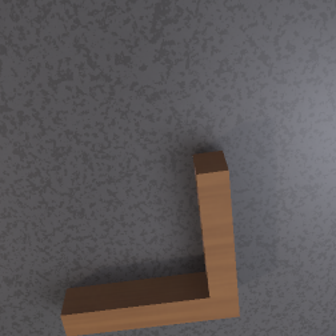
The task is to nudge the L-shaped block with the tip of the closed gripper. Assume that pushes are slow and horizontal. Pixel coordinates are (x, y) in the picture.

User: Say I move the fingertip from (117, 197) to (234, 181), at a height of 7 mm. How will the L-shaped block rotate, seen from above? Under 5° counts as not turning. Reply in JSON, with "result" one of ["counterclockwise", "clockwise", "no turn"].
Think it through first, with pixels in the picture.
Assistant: In the picture, it goes mostly right.
The center of mass is at (176, 271). Projected to the push's height, it's at (176, 266).
The push's line passes above the center of mass.
Pushing right, above the center of mass, turns it clockwise.
Answer: {"result": "clockwise"}
